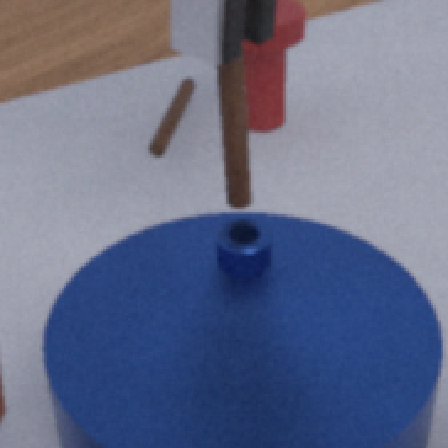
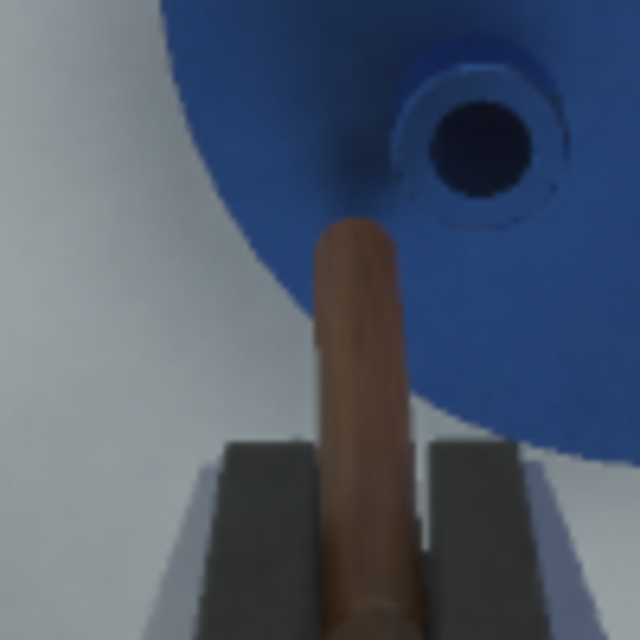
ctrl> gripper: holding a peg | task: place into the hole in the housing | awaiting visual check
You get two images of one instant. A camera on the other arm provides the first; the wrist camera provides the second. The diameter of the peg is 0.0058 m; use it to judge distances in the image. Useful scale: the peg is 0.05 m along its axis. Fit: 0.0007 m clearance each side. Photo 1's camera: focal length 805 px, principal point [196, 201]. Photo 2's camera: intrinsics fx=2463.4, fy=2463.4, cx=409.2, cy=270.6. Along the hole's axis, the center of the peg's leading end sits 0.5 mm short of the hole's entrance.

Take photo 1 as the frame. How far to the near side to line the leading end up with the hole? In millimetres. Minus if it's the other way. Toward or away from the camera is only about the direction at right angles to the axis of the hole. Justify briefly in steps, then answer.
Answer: Photo 1: leading end at [239, 203], hole at [243, 234]
Photo 2: leading end at [355, 253], hole at [481, 149]
Let g be the gap along the axis, d the offset away from photo 1's camera, and s the offset to the right in photo 1
s ≈ -0.9 mm
In photo 1 it looks 6.9 mm out along the axis: 0.82 g + 0.58 d = 6.9
In photo 2 it looks -9.5 mm across the axis (right is positive): -0.88 d - 0.48 s = -9.5
Solving: g = 0.4 mm, d = 11.3 mm
Answer: +11.3
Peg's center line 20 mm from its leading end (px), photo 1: [234, 124]
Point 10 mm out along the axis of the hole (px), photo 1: [243, 194]
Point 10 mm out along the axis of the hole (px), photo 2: [487, 200]
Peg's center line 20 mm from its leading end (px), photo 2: [362, 385]
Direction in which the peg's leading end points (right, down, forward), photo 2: [-0.04, -0.41, 0.91]
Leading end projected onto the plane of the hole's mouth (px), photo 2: [355, 251]
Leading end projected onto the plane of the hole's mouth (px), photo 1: [239, 205]
